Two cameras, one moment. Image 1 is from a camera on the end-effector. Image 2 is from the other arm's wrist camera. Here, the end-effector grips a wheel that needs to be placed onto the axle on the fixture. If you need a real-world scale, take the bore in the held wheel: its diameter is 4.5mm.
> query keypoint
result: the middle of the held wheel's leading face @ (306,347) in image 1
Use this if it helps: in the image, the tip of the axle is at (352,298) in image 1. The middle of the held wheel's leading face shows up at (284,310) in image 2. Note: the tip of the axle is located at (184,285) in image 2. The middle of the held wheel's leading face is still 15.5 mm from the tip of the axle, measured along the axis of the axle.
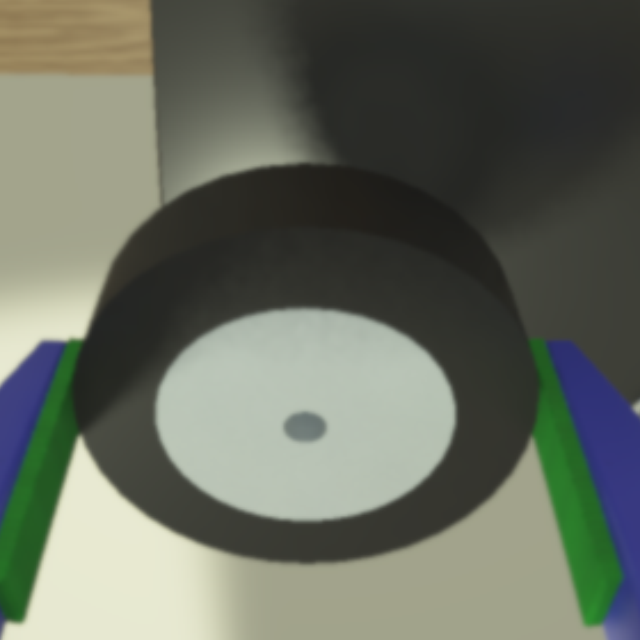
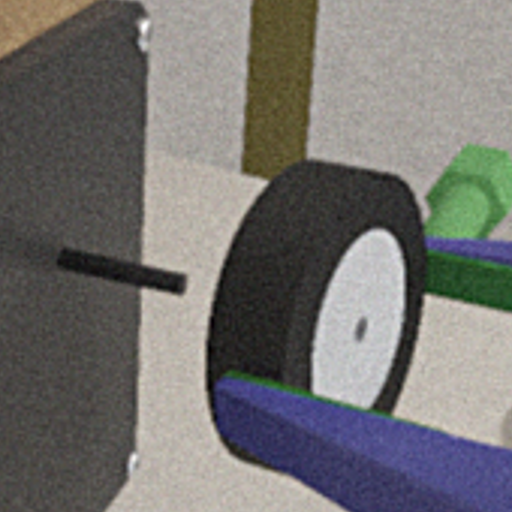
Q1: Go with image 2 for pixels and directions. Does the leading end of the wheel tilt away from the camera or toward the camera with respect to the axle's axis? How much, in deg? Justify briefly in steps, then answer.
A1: If it were straight, the wheel would be seen about 76° from end-on
It's seen about 64° from end-on
Its rear end leans 76 - 64 = 12° toward the camera, so its leading end points away from the camera
Answer: away, 12°
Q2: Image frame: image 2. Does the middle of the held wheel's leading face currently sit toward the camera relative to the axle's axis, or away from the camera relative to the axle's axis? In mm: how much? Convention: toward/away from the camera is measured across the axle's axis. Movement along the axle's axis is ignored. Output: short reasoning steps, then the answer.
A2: Image 2: leading end at (284,310), axle at (184,285)
Image 1: leading end at (306,347), axle at (352,298)
Let g be the gap along the axis, d the offset away from image 2's camera, and s the offset downward in image 2
s ≈ 0.5 mm
In image 2 it looks 15.9 mm out along the axis: 0.95 g + 0.31 d = 15.9
In image 1 it looks -3.3 mm across the axis (right is positive): -0.96 d + 0.28 s = -3.3
Solving: g = 15.6 mm, d = 3.6 mm
Answer: away, 3.6 mm
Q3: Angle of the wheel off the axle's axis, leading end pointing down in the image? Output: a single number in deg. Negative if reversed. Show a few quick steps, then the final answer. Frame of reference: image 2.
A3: Leading end at (284,310)
10 mm back along its center line: (342,325)
If it were straight, that would be at (346,324)
The difference has a component of 1.5 px down in the image
At about 6.62 px/mm, that's 1.5 / 6.62 = 0.2 mm
Its rear end leans asin(0.2 / 10) = 1° that way, so its leading end points up in the image
Answer: -1
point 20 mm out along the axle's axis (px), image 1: (323,388)
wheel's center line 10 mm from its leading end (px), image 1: (305,406)
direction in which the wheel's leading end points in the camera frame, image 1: [0.00, -0.42, 0.91]
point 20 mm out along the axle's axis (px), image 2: (307,312)
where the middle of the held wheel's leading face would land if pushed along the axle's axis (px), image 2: (190,289)
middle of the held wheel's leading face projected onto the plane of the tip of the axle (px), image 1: (331,281)
